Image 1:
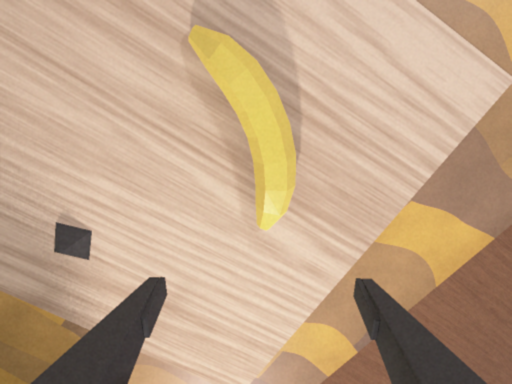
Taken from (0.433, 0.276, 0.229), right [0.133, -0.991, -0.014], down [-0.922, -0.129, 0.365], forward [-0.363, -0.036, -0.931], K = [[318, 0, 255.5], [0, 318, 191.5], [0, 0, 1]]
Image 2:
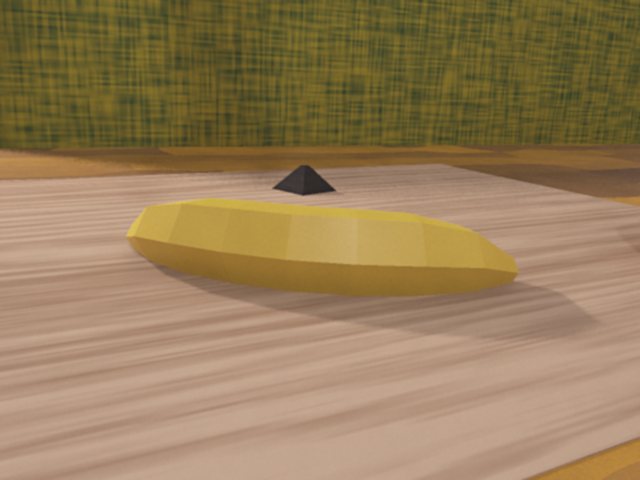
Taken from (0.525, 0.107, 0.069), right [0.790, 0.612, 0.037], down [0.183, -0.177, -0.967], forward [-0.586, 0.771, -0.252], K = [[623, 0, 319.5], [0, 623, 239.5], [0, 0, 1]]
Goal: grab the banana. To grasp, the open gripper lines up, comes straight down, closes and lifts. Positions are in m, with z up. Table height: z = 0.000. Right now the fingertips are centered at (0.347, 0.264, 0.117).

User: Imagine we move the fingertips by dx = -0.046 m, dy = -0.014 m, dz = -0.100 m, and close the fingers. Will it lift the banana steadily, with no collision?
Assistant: No

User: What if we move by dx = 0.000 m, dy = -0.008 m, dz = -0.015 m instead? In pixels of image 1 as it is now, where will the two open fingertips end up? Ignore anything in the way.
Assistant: (192, 267) and (361, 268)

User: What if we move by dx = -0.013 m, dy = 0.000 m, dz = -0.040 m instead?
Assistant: (185, 258) and (328, 259)

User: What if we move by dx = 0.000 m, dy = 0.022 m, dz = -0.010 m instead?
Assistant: (124, 265) and (300, 266)

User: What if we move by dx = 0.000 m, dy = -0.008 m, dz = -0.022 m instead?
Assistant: (195, 258) and (358, 260)
